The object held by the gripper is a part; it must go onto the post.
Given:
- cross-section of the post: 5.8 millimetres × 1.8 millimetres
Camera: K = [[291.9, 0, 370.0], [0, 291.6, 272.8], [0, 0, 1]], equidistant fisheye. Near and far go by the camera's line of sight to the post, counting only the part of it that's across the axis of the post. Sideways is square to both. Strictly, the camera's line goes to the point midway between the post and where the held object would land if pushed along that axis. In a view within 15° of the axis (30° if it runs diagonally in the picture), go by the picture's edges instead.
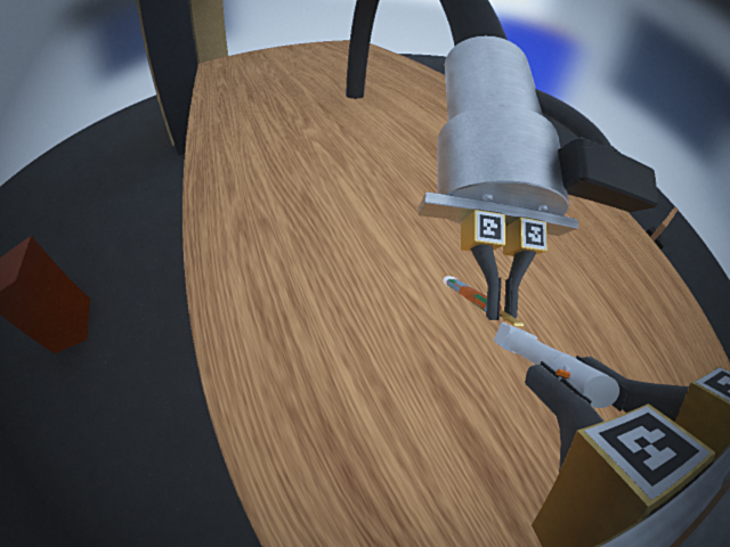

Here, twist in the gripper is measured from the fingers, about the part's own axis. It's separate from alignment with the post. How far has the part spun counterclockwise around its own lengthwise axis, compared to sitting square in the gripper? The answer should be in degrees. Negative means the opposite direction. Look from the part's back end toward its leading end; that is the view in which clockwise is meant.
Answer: -22
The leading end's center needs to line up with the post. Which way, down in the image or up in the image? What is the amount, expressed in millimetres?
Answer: up, 6.5 mm
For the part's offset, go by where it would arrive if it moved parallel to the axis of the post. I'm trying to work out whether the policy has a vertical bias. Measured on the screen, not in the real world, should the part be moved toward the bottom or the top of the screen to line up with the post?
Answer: Top
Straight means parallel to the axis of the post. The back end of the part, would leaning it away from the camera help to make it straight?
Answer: Yes
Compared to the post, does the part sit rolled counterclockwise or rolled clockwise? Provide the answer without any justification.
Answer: clockwise
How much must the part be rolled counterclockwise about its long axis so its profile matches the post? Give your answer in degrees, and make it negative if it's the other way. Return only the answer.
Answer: 16
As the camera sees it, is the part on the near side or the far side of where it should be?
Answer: the near side
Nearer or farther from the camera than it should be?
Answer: nearer
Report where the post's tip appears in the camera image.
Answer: (519, 325)
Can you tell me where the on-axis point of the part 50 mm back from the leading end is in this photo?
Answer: (572, 373)
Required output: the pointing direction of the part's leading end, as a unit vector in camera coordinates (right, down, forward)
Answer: [0.10, 0.00, 0.99]
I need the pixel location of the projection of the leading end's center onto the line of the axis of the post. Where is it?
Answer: (532, 334)
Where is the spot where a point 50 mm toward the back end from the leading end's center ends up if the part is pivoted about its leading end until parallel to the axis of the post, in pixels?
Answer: (581, 393)
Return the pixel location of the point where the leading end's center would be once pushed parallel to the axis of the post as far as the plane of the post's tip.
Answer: (497, 326)
